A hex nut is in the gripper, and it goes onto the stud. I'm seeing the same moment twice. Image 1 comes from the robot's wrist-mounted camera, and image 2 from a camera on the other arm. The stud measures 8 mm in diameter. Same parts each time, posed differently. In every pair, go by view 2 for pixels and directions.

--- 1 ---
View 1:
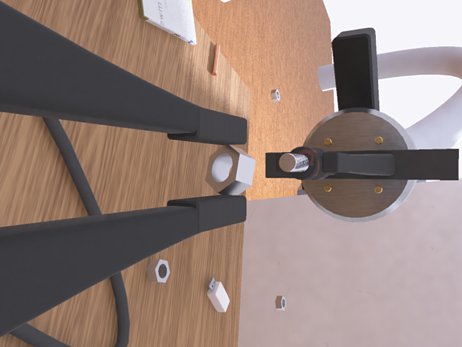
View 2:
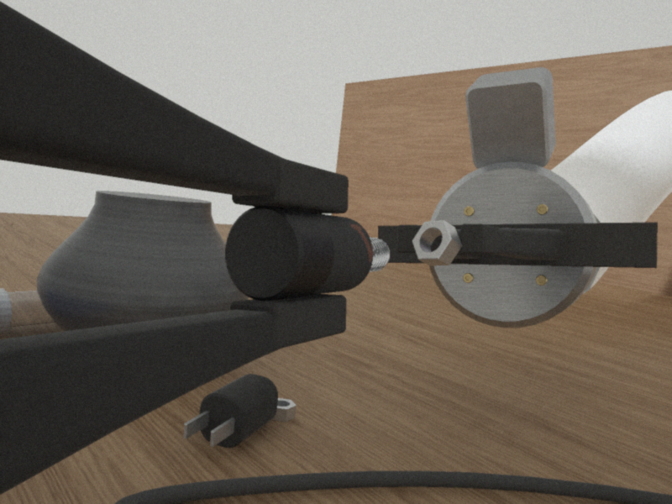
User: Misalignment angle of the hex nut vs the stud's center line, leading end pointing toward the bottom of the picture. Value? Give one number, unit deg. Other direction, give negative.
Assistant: -16.7

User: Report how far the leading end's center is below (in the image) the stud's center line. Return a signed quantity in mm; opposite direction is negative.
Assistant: -5

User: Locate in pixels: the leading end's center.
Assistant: (430, 239)

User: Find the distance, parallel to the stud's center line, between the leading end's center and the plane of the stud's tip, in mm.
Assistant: 52 mm

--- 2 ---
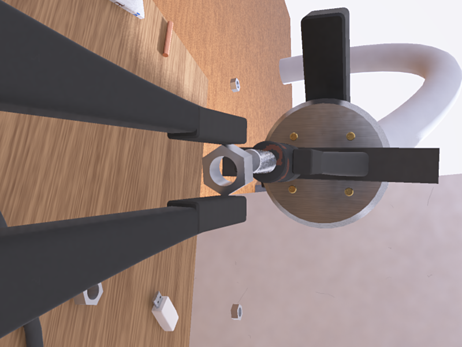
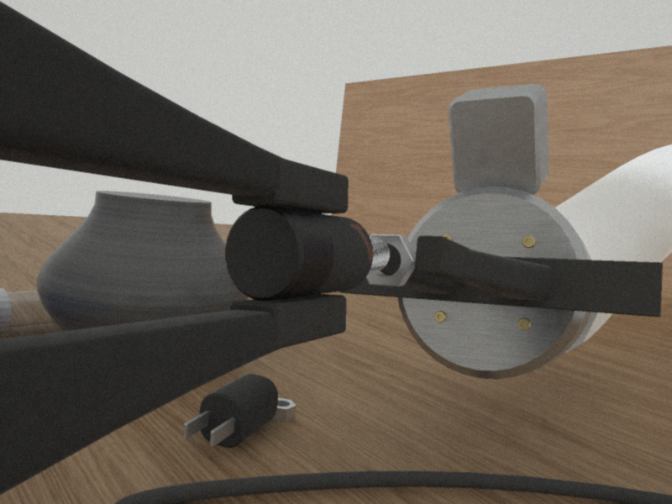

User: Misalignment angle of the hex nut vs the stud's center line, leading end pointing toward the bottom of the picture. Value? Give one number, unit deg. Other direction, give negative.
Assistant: 0.4

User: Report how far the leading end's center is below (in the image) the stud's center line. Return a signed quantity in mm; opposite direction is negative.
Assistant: 1

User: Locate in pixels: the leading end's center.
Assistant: (384, 260)

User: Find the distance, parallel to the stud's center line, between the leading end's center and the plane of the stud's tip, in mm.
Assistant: 11 mm

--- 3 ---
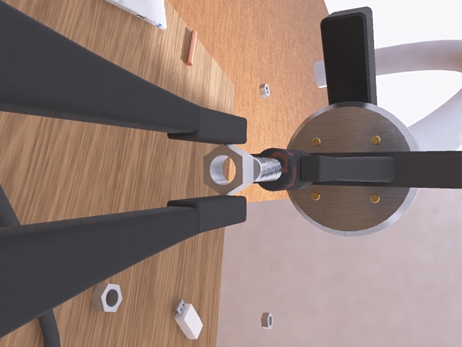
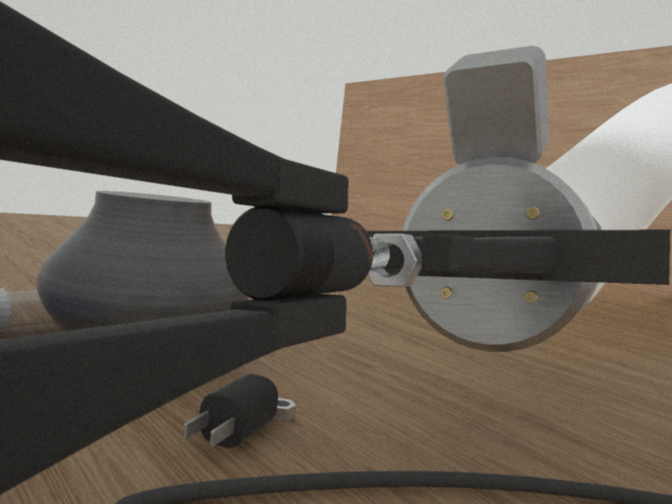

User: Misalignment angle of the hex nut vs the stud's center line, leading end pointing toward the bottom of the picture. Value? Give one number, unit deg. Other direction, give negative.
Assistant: -0.6

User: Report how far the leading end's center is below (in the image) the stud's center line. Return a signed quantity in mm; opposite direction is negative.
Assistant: 1

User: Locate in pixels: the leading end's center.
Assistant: (387, 260)

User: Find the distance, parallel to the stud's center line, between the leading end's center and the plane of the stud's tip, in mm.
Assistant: 8 mm

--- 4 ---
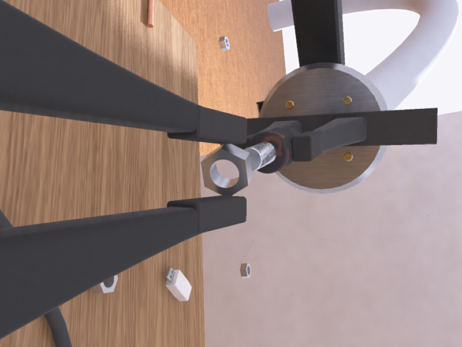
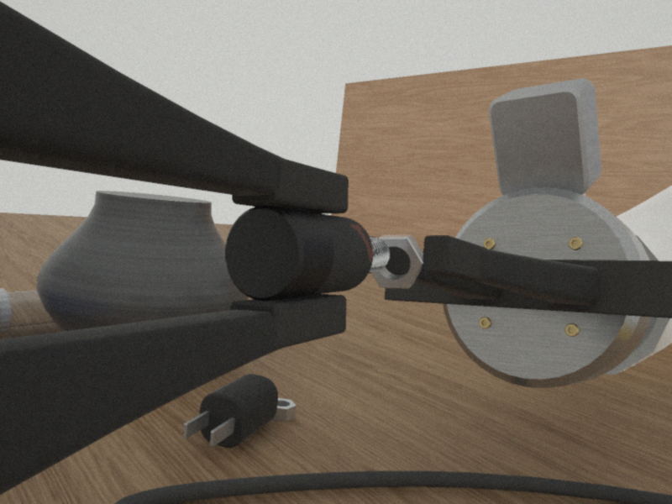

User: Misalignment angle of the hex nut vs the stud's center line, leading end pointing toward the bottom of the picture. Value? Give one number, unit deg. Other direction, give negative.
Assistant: 8.1

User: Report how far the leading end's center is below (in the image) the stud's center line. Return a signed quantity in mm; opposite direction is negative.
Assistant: 2

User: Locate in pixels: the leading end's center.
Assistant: (393, 263)

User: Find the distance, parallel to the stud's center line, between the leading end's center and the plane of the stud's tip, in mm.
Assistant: 12 mm
